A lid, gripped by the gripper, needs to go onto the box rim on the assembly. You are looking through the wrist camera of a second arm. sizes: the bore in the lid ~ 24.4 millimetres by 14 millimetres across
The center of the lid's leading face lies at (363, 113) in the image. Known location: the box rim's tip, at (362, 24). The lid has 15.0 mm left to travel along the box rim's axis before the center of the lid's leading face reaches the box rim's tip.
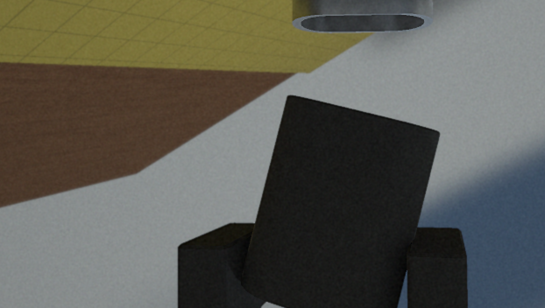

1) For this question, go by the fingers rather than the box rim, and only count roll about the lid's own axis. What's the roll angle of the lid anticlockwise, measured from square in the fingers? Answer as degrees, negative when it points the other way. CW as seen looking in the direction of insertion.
0

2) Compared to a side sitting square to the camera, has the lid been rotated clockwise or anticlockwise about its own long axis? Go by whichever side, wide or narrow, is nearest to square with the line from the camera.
anticlockwise

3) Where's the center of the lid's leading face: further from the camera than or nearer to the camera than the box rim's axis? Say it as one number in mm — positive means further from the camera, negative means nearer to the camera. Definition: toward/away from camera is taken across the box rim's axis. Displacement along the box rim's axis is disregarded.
3.1

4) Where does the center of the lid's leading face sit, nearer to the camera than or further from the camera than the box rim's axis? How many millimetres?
further, 3.1 mm

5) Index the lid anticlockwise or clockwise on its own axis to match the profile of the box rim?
clockwise

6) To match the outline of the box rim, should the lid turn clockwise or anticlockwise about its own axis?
clockwise

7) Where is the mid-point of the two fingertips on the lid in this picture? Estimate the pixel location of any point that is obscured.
(327, 235)

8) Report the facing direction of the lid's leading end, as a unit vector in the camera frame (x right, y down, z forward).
[0.24, -0.97, 0.02]

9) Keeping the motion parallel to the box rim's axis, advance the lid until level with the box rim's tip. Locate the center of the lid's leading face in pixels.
(362, 28)

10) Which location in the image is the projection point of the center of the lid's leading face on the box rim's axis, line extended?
(363, 112)
